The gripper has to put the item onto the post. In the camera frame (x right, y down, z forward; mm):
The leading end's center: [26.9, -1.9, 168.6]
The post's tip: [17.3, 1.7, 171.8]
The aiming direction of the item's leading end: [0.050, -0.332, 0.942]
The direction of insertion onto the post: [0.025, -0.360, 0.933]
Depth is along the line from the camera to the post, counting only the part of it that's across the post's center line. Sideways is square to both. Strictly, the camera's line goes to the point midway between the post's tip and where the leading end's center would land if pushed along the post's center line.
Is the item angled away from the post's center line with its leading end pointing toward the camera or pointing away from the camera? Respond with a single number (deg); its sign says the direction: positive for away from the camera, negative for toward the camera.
+2.0

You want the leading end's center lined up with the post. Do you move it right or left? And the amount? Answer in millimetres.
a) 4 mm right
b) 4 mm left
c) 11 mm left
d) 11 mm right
c

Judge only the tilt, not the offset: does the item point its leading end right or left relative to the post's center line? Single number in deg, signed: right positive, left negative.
+0.9

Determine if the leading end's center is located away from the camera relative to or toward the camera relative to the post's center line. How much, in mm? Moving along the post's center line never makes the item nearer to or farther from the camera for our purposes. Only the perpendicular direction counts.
Toward, 2 mm
